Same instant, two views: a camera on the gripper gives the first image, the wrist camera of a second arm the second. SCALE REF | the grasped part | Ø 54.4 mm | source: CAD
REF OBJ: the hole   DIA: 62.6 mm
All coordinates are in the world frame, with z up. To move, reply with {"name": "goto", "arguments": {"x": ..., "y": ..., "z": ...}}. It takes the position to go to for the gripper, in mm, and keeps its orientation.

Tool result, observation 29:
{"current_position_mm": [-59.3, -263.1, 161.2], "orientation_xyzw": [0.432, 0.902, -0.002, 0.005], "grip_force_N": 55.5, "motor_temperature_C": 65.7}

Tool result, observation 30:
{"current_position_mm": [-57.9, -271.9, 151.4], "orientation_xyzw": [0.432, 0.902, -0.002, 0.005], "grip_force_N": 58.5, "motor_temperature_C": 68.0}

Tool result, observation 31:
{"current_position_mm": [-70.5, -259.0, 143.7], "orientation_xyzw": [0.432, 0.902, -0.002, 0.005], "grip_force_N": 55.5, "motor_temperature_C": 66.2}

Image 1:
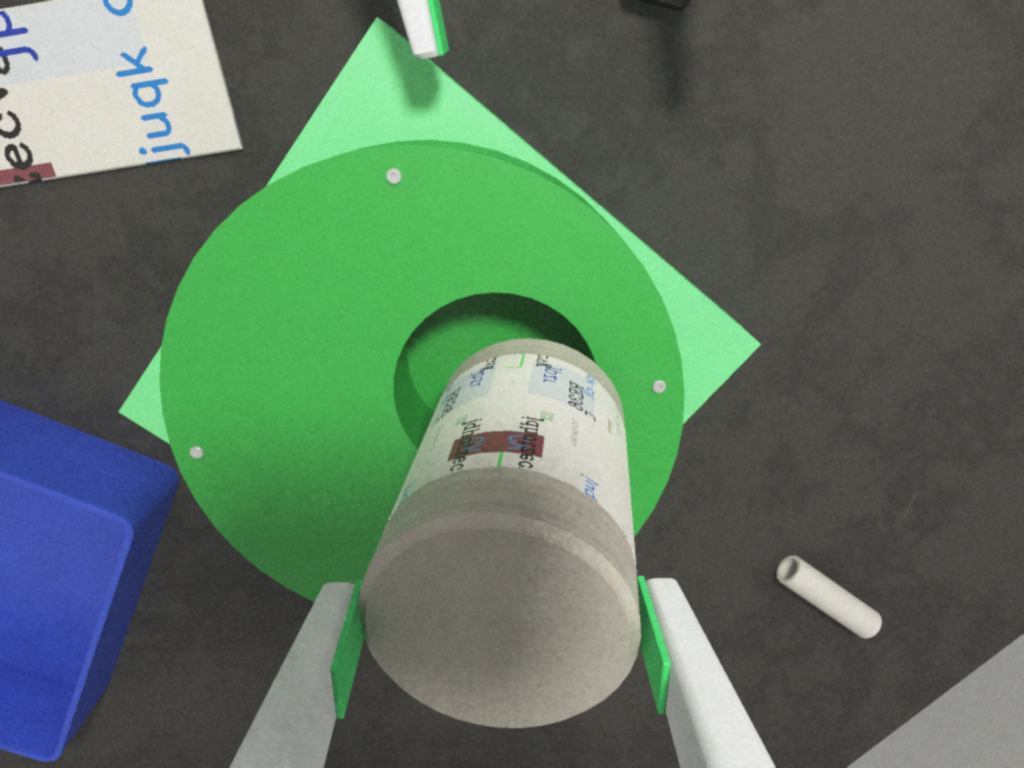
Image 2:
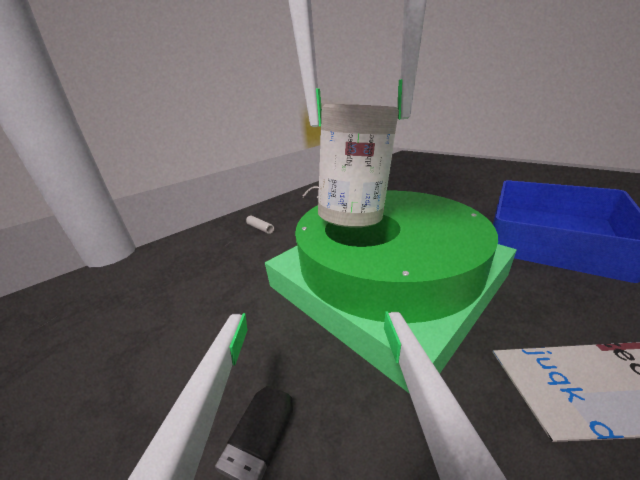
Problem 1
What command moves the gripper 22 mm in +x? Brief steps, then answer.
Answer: Now at [-70.5, -259.0, 143.7]
Move by [22.0, 0.0, 0.0]
x: -70.5 + 22.0 = -48.5
y: -259.0 + 0.0 = -259.0
z: 143.7 + 0.0 = 143.7
=> {"name": "goto", "arguments": {"x": -48.5, "y": -259.0, "z": 143.7}}
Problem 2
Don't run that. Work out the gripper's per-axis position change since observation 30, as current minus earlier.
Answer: [-12.6, 12.9, -7.7]
